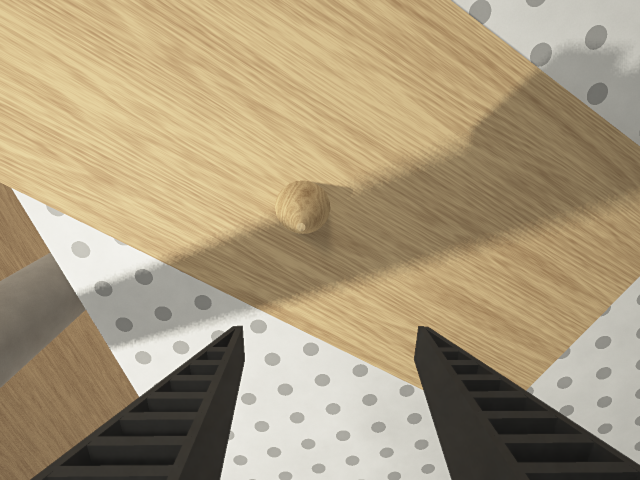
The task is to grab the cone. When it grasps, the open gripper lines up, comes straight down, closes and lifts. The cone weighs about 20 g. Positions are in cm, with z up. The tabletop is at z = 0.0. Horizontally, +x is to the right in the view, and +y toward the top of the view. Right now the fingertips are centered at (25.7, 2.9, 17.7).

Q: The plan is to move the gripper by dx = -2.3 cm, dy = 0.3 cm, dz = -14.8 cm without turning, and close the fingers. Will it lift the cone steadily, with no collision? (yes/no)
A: yes

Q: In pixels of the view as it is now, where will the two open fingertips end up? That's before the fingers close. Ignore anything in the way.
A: (248, 221) and (336, 222)

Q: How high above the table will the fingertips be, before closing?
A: 2.9 cm

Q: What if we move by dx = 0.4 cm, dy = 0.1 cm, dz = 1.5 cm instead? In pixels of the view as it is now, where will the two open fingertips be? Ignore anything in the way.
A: (248, 366) and (438, 366)

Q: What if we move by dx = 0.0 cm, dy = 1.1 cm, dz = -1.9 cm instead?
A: (249, 294) and (406, 295)
